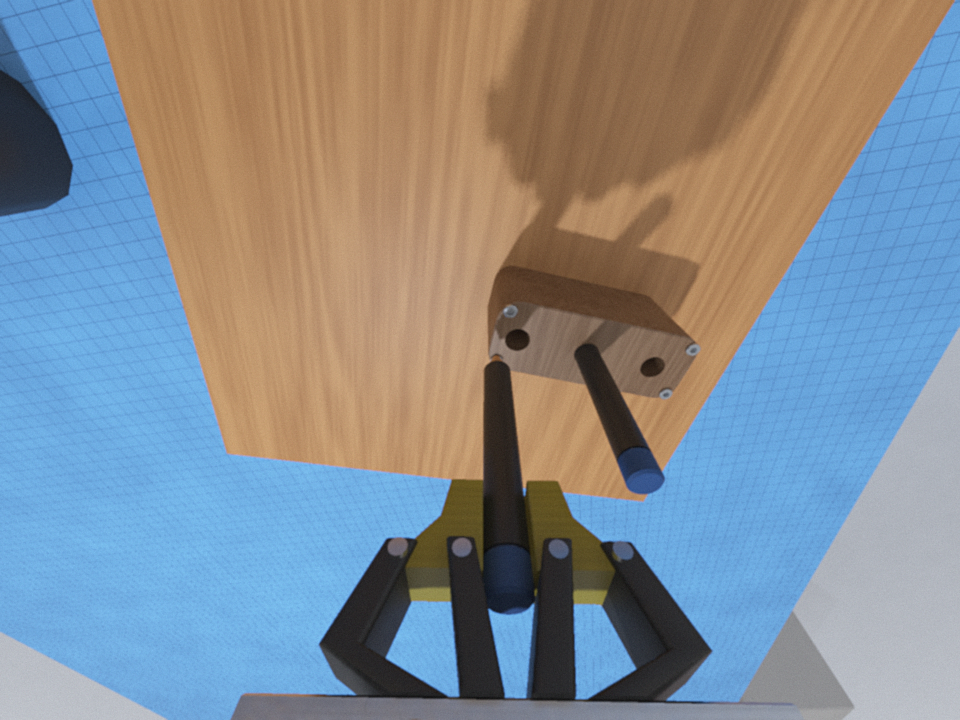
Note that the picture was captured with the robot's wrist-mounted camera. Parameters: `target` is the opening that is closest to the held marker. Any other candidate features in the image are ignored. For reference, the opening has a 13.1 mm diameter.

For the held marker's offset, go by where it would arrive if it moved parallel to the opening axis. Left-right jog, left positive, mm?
-11.6 mm
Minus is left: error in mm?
-11.6 mm
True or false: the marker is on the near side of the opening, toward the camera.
False
